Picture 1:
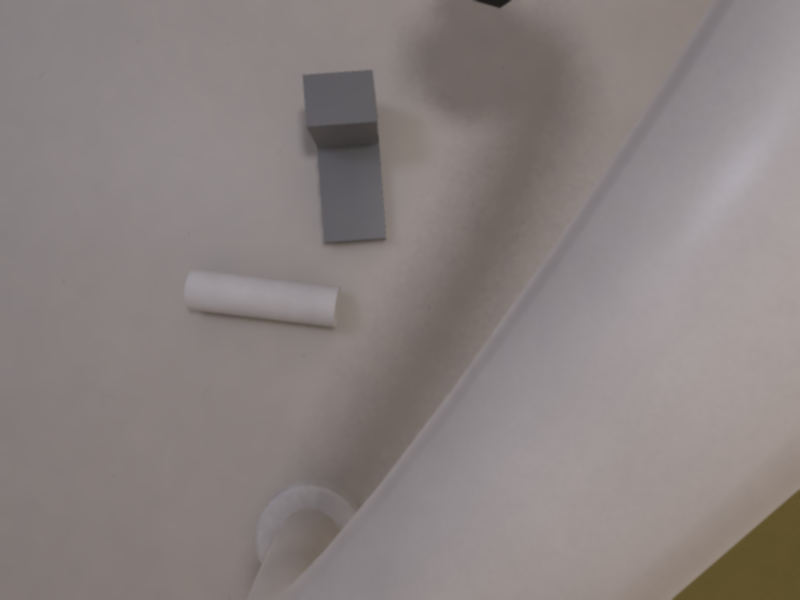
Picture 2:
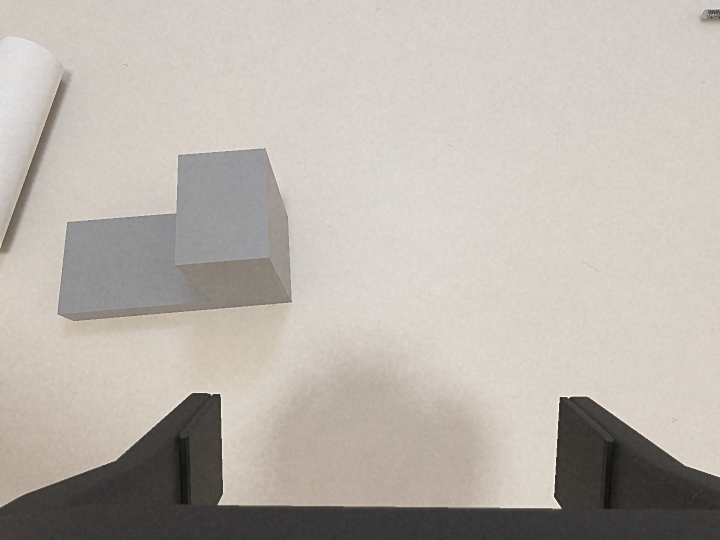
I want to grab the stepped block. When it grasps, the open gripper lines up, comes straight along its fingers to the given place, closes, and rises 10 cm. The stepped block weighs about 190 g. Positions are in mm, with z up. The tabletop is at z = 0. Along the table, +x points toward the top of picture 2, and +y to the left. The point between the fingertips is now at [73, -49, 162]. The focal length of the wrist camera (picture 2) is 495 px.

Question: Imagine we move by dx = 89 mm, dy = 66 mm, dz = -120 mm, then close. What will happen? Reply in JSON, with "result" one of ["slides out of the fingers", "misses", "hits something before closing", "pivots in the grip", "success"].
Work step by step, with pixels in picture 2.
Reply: Open fingertips: [166, 246] and [302, 247]
Their height above the table: 42 mm
Way in: clear.
The fingers overlap it by 36 mm from their tips.
Width at the pads: 40 mm
Once gripped, the pads press on it head-on.
Weight: about 190 g
Center of mass: [209, 246]
The pads can hold that.
Answer: {"result": "success"}

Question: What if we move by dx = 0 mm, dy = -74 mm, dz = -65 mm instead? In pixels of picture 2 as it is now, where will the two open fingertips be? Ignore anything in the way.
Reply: [505, 440] and [710, 442]

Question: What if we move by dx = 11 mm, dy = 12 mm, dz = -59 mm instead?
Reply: [238, 406] and [445, 407]

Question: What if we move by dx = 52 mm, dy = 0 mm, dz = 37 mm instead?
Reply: [191, 108] and [601, 111]
